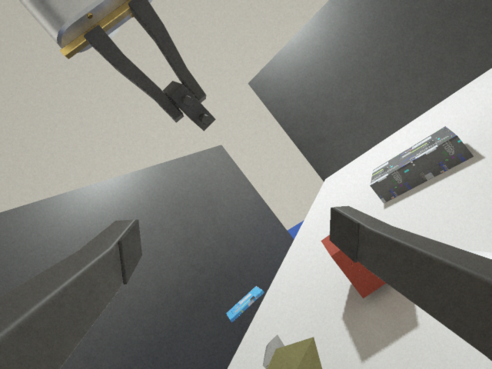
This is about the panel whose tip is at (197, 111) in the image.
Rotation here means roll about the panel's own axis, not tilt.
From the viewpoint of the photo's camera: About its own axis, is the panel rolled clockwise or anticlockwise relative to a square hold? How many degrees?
Anticlockwise, 7.0°

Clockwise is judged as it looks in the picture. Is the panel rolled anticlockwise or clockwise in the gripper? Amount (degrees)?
Anticlockwise, 7.0°

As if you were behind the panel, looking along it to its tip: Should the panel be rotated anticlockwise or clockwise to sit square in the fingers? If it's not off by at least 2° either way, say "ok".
Anticlockwise
